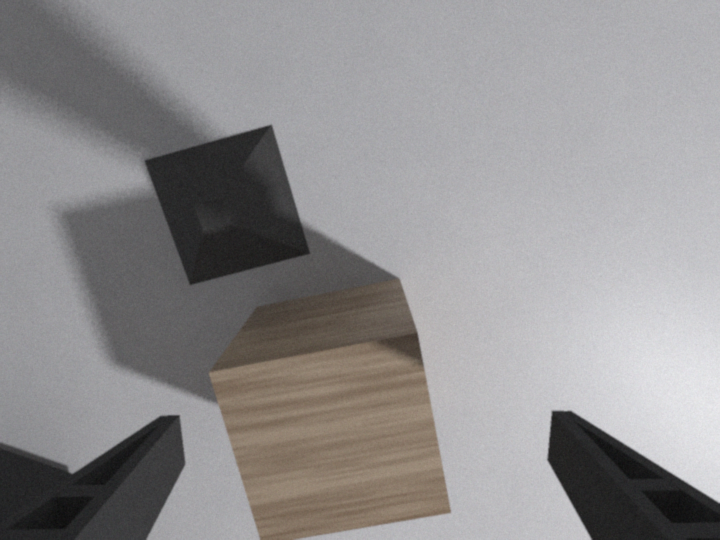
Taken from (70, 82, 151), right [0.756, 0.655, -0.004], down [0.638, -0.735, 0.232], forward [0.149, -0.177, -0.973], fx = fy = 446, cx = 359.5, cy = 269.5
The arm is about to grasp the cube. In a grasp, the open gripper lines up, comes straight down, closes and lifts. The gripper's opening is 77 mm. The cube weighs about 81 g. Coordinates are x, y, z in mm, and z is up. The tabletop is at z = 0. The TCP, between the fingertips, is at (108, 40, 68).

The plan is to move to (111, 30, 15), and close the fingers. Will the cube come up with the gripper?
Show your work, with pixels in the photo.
Open fingertips: (234, 369) and (467, 366)
Their height above the table: 15 mm
Way in: clear.
The fingers overlap it by 37 mm from their tips.
Width at the pads: 53 mm
Once gripped, the pads press on it about 10° from head-on.
Weight: about 81 g
Center of mass: (339, 394), 4 mm horizontally from the middle of where it's gripped
The pads can hold that.
Answer: Yes.

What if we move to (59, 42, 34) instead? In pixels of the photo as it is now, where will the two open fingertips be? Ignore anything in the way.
(84, 252) and (374, 248)

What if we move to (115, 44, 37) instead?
(253, 379) and (532, 376)
